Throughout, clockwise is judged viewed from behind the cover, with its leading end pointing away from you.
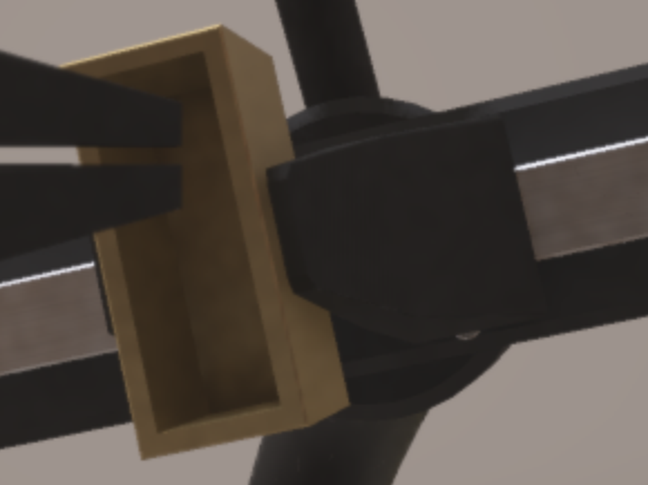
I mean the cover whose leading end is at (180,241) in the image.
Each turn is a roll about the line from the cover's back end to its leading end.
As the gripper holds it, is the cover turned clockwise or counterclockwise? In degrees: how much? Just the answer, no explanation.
0.2 degrees clockwise
